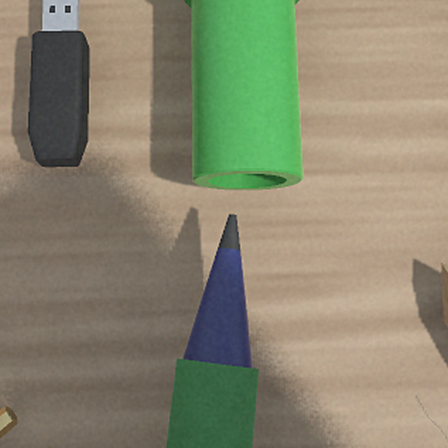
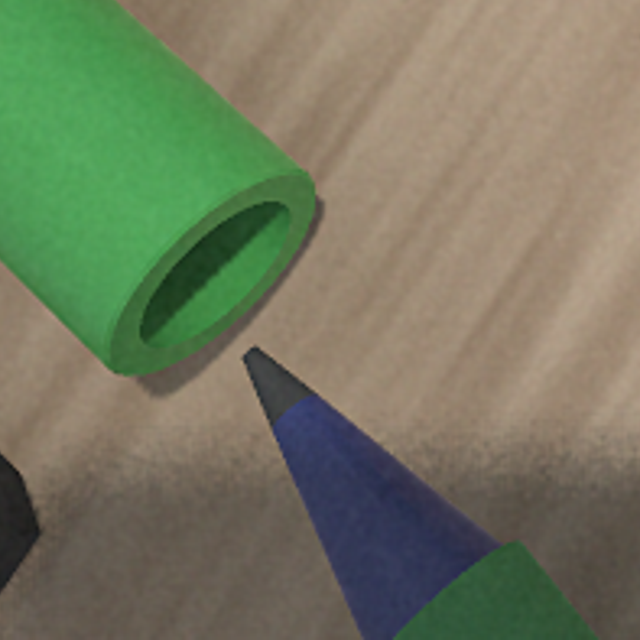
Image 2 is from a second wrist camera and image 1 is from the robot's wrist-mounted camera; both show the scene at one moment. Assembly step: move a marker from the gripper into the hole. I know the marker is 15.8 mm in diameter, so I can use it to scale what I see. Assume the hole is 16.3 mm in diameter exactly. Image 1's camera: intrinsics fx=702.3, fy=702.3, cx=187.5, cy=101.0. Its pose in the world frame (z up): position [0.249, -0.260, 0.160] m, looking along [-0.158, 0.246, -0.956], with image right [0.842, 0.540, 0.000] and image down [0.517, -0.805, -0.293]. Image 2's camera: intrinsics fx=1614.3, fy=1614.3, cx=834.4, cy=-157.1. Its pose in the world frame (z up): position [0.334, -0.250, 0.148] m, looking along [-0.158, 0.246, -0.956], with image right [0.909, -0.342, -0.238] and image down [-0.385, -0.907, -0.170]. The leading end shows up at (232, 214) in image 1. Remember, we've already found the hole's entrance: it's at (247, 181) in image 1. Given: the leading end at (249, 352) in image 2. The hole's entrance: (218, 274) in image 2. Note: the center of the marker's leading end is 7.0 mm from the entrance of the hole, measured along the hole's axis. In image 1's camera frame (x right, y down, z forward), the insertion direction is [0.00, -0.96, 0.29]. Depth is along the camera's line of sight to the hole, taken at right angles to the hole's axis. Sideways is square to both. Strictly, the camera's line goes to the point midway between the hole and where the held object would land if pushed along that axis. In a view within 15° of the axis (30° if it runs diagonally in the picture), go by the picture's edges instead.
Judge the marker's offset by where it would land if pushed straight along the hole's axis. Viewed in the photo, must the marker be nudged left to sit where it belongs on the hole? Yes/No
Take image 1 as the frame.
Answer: No
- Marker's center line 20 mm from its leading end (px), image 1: (222, 315)
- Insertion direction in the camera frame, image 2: [-0.78, -0.56, 0.29]
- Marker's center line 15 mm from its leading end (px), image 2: (348, 482)
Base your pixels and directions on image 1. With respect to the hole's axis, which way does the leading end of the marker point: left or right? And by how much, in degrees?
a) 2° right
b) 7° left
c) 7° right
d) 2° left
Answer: c
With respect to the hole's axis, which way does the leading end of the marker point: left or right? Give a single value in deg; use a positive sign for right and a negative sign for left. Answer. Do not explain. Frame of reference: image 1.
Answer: 7
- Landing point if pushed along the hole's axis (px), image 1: (232, 181)
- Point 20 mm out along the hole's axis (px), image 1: (249, 280)
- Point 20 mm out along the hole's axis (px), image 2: (371, 420)
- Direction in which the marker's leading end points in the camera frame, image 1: [0.12, -0.93, 0.34]
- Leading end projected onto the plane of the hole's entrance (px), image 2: (197, 302)
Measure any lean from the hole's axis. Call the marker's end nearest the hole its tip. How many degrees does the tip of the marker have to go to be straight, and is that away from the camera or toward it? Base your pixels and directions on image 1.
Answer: 3°, toward the camera
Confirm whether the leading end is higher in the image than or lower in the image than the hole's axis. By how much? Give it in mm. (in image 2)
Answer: Lower, 2.8 mm
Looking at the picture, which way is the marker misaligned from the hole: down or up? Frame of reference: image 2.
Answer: Down
